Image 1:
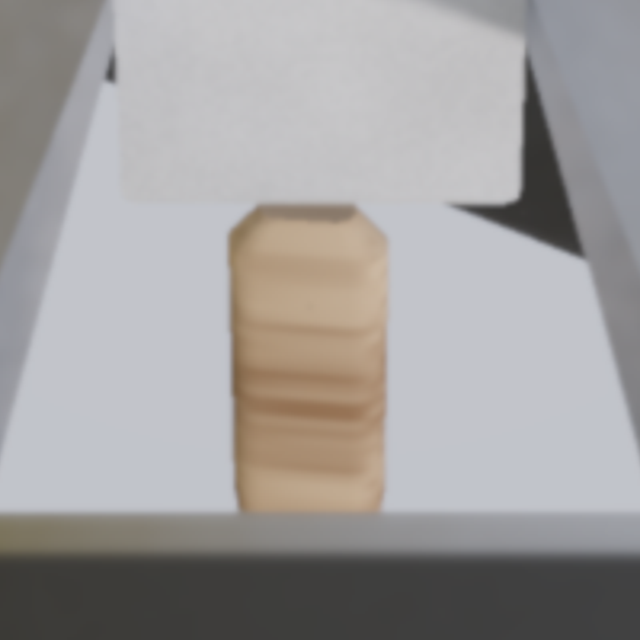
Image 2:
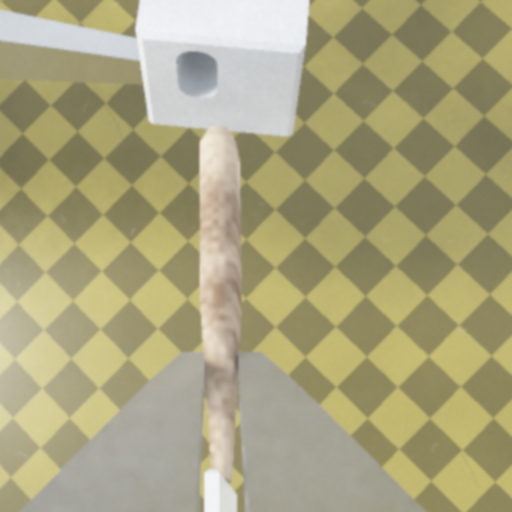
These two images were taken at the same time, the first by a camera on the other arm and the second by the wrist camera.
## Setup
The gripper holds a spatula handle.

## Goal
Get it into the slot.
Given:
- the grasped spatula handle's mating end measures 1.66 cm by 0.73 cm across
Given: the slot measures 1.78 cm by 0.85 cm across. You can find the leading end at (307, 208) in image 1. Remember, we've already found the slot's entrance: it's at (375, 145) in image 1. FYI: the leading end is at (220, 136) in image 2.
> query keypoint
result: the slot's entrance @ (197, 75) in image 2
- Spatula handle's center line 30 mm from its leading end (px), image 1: (308, 439)
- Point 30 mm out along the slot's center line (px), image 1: (372, 410)
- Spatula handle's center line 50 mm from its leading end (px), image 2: (221, 365)
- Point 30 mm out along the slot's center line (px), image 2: (181, 206)
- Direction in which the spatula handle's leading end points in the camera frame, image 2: [-0.02, -0.95, 0.32]
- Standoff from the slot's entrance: 10.3 mm
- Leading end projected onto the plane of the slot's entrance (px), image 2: (225, 94)
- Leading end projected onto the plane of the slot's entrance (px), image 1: (307, 116)

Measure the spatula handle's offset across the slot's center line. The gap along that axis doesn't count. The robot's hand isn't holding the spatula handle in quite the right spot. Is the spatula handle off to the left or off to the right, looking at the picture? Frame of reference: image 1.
It's off to the left.

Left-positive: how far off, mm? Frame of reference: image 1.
6.6 mm

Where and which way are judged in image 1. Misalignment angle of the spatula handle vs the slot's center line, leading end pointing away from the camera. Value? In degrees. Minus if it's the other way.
-6

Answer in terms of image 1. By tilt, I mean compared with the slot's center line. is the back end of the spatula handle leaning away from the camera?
yes

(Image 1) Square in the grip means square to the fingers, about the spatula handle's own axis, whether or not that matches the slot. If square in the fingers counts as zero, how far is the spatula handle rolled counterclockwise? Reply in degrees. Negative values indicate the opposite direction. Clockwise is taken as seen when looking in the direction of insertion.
6

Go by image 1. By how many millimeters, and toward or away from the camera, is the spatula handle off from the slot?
5.7 mm away from the camera.

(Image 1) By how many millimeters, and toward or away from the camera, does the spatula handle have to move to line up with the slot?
5.7 mm toward the camera.

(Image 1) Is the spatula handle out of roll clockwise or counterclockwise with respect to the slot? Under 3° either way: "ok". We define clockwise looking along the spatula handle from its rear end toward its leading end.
Counterclockwise

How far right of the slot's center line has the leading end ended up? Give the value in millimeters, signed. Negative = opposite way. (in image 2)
6.3

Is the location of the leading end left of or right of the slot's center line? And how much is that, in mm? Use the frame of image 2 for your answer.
Right, 6.3 mm
